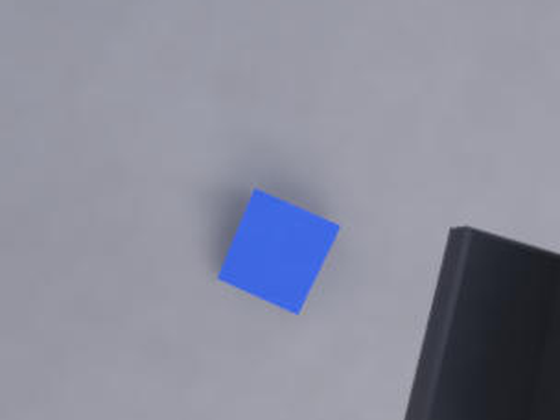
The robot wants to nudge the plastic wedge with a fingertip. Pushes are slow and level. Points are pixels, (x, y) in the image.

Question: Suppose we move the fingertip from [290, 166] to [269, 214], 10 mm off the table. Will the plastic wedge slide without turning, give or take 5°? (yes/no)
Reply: no
